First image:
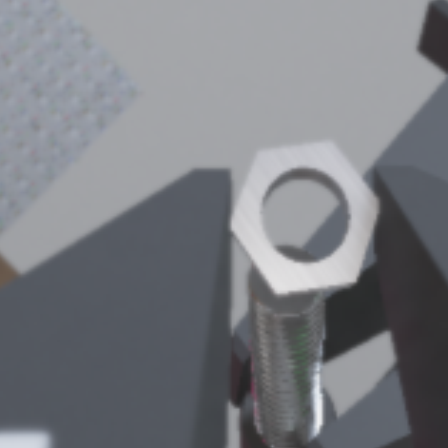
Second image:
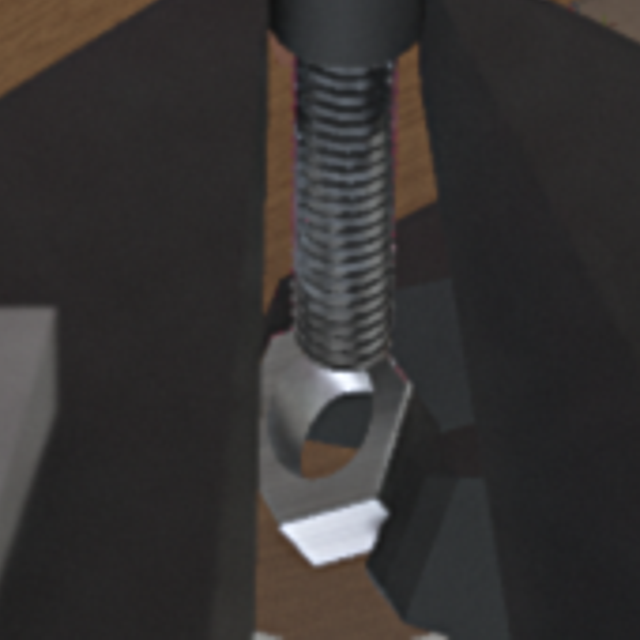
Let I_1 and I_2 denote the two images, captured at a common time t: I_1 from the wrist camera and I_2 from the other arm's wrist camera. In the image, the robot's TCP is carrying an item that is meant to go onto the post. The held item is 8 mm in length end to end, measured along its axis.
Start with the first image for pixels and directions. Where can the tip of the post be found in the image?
(285, 277)

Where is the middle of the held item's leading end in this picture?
(302, 223)

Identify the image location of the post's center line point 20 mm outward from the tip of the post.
(284, 172)

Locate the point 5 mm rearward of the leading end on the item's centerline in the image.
(304, 218)

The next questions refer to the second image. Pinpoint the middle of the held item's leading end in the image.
(319, 411)

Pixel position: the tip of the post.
(342, 332)

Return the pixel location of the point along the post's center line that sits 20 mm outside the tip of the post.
(340, 498)

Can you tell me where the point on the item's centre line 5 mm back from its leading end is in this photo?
(339, 435)

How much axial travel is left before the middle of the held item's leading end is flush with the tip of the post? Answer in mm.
4.0 mm

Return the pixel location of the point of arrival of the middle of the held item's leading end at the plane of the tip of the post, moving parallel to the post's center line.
(319, 375)

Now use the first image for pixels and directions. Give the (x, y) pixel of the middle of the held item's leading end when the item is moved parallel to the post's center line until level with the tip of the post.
(302, 243)

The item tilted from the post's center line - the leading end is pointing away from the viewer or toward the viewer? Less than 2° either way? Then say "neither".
Away

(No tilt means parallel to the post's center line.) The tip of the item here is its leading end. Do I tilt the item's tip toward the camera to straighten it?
Yes.

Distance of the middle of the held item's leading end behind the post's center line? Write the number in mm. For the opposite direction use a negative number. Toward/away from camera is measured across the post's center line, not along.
+4.8

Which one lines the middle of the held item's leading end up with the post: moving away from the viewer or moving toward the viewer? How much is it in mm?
Toward, 4.8 mm

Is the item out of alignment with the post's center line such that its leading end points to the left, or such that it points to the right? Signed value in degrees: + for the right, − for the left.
-2

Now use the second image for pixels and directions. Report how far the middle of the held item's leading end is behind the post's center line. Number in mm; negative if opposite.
-4.8

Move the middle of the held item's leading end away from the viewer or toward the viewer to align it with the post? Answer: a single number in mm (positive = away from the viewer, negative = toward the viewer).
+4.8

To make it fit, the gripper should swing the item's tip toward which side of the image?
Right
